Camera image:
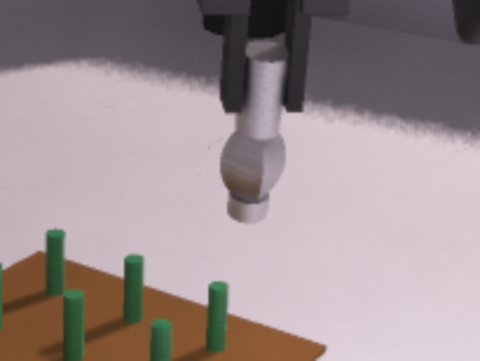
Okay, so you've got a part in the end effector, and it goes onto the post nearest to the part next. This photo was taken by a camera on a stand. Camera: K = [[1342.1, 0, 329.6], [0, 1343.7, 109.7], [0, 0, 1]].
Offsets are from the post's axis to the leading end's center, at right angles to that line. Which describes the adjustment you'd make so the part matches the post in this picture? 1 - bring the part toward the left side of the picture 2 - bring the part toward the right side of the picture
1

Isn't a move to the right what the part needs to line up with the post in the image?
No

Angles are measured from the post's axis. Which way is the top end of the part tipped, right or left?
It's tipped right.

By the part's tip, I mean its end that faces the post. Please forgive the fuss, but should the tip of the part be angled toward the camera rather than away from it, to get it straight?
Yes

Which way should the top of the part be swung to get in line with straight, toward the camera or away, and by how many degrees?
Away from the camera, 10.7°

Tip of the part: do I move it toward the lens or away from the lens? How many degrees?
Toward the lens, 10.7°
